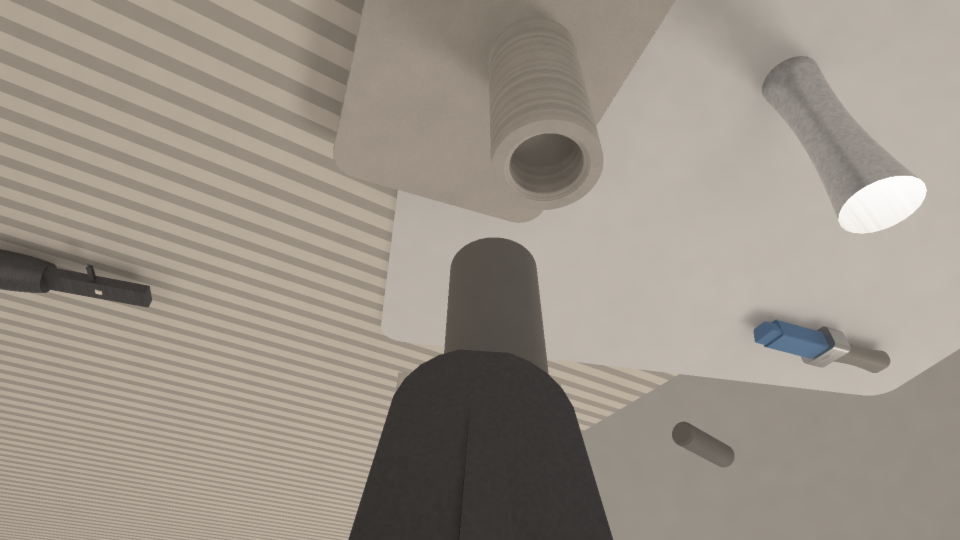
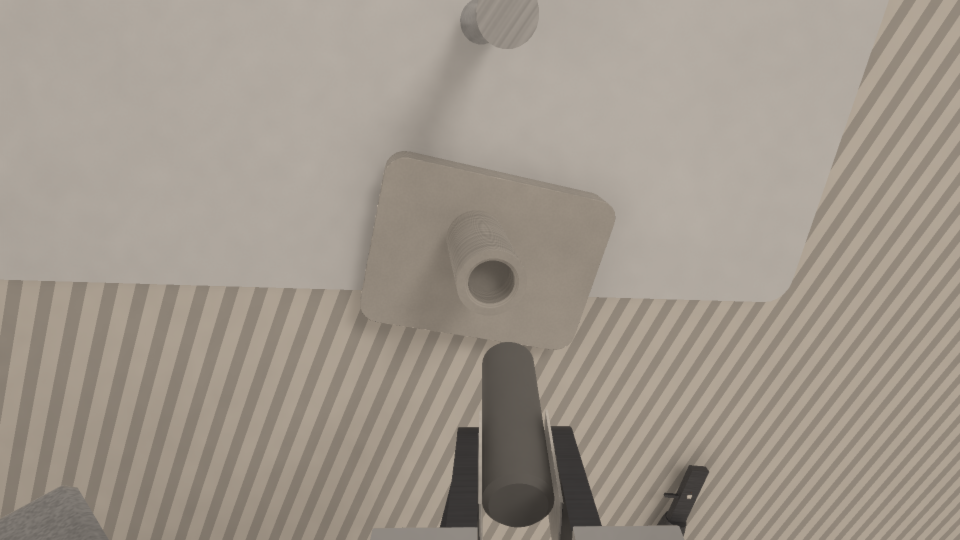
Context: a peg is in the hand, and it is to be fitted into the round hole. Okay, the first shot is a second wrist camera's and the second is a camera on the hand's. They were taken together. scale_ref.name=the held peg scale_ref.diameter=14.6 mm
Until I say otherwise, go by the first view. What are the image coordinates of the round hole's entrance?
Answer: [546, 168]
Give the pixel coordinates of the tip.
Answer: [493, 266]
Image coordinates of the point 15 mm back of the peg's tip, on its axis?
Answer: [494, 331]
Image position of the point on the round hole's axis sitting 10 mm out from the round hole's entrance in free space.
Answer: [551, 200]
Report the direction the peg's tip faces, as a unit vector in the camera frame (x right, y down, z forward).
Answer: [0.01, -0.66, 0.75]
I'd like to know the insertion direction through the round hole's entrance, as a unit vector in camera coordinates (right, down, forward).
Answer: [0.00, -0.75, 0.66]
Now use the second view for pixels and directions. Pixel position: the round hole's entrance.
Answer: [492, 283]
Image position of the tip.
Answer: [507, 361]
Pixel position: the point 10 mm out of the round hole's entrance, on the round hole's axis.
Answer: [497, 297]
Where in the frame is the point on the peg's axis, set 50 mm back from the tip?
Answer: [518, 502]
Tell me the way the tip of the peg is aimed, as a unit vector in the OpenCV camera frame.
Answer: [0.01, -0.42, 0.91]
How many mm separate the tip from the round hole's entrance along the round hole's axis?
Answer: 28 mm
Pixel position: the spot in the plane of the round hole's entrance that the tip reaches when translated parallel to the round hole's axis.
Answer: [492, 315]
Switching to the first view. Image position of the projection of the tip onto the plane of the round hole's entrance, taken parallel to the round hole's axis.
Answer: [490, 164]
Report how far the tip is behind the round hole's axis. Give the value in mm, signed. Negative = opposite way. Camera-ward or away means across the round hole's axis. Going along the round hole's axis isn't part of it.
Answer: -2
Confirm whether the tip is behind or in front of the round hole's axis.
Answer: in front
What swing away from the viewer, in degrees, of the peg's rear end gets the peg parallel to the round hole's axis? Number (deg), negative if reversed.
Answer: +7.9
